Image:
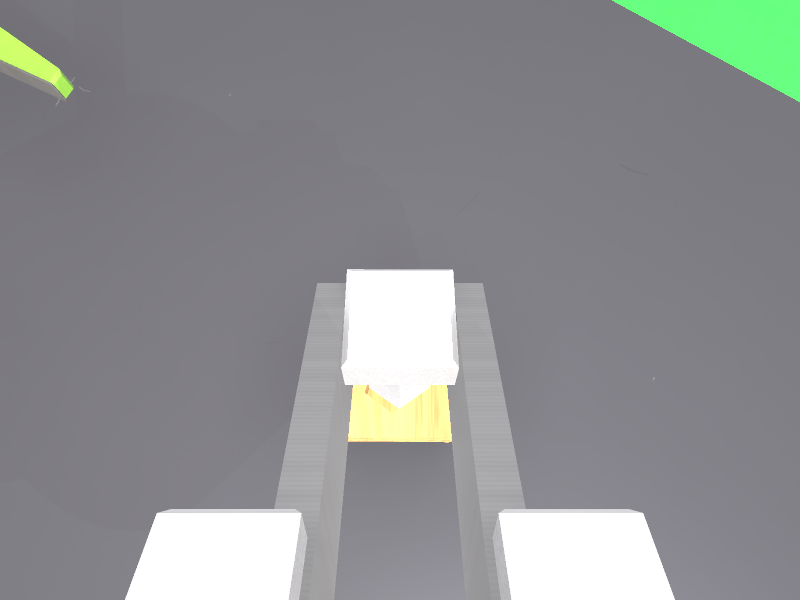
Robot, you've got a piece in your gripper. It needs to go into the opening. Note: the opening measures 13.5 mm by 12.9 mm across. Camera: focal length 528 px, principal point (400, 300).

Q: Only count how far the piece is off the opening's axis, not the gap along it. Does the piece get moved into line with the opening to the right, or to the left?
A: left

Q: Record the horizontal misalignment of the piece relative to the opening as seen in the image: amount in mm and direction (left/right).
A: 1.7 mm right

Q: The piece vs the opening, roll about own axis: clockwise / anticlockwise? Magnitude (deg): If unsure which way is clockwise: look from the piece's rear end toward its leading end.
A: Anticlockwise, 1°

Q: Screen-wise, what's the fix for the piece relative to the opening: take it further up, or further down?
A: Take it further up on the screen.

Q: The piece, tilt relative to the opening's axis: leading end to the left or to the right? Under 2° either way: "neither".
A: neither

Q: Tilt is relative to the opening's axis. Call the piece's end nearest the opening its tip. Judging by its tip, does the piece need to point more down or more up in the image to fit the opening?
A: up

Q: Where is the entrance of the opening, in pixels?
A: (392, 383)

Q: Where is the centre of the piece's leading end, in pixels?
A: (399, 378)

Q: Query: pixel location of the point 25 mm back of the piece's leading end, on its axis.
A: (400, 325)

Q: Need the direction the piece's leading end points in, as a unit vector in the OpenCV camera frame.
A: [-0.01, 0.50, 0.86]

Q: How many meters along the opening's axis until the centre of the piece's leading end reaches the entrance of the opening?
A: Can't tell exactly from nearly end-on: probably 0.0100 to 0.0240 m. A side view would settle it.

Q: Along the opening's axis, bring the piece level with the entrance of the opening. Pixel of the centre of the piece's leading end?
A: (399, 386)

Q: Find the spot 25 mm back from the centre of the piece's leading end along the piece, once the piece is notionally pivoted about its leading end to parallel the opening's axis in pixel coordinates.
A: (398, 358)
